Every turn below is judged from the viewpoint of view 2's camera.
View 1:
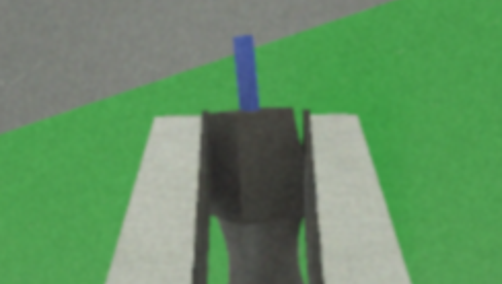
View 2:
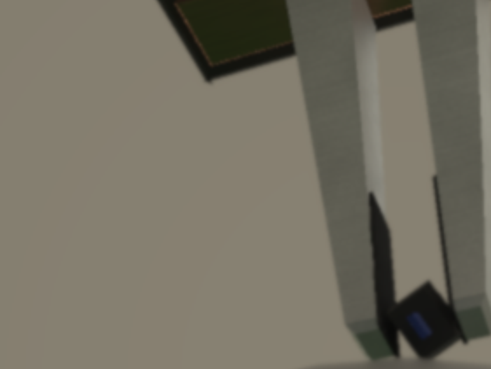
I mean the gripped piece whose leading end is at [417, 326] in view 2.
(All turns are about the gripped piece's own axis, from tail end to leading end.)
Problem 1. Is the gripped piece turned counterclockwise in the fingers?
Yes
